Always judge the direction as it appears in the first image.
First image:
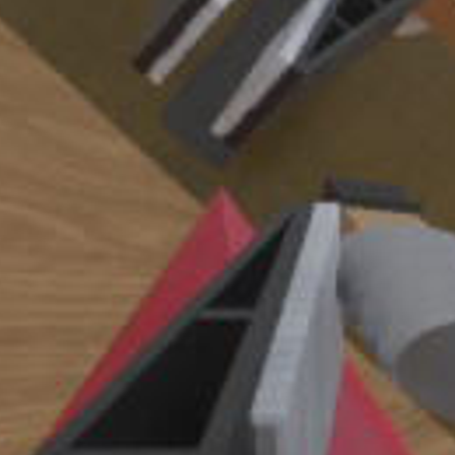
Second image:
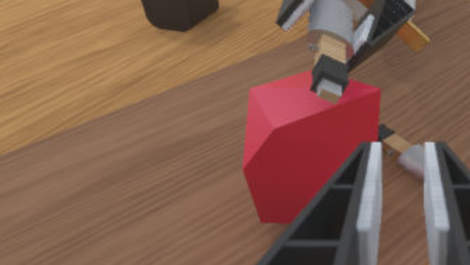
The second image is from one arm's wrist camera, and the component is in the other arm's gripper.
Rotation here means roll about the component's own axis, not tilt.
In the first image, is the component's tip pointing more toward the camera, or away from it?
Away
